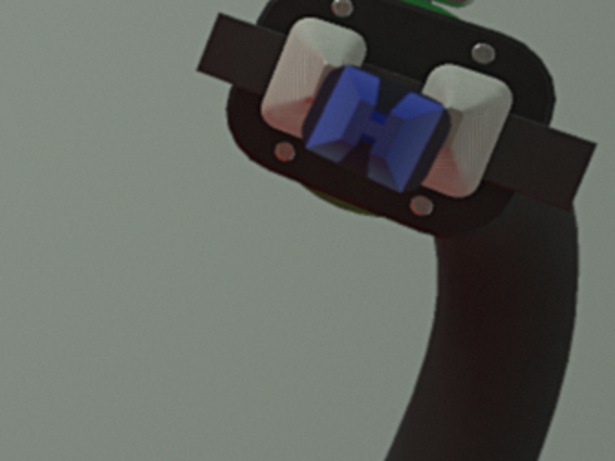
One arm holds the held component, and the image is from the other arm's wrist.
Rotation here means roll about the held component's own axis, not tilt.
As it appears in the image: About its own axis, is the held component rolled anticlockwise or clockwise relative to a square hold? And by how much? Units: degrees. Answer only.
4° clockwise

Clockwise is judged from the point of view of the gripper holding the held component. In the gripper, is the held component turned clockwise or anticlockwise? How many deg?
4° anticlockwise

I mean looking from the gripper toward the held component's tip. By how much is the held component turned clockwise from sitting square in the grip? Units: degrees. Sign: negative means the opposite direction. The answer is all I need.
-4

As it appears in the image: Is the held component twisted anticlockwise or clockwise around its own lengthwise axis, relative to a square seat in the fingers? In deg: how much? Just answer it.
4° clockwise
